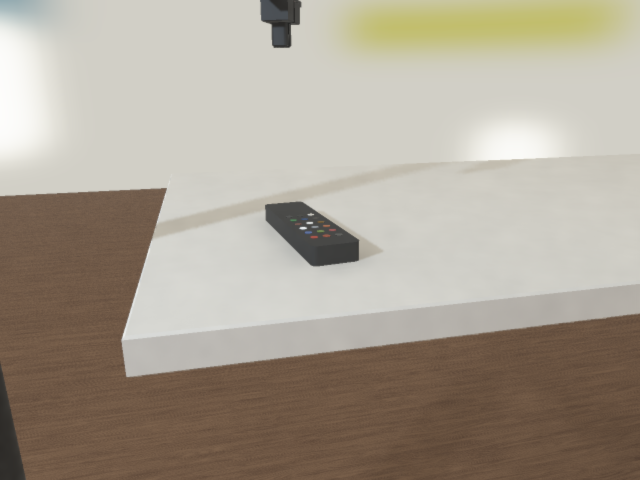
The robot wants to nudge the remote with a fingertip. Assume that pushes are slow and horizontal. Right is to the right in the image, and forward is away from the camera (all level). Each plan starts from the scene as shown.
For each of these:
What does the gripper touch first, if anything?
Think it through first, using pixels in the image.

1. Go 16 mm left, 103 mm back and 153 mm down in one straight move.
Path of the gripper's tip: (281, 47) to (260, 217)
Height above the table: 187 mm to 34 mm
Nothing is in the way.
Answer: Nothing

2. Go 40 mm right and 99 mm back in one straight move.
Path of the gripper's tip: (281, 47) to (320, 38)
Height above the table: 187 mm to 187 mm
Nothing is in the way.
Answer: Nothing

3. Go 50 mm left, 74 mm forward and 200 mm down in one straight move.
Path of the gripper's tip: (281, 47) to (251, 218)
Height above the table: 187 mm to -13 mm
After 206 mm, a finger hits the table at (246, 209).
Answer: The table

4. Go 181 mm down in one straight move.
Path of the gripper's tip: (281, 47) to (286, 217)
Height above the table: 187 mm to 6 mm
After 170 mm, a finger hits the remote at (293, 208).
Answer: The remote

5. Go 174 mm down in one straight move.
Path of the gripper's tip: (281, 47) to (286, 212)
Height above the table: 187 mm to 13 mm
After 169 mm, a finger hits the remote at (293, 208).
Answer: The remote
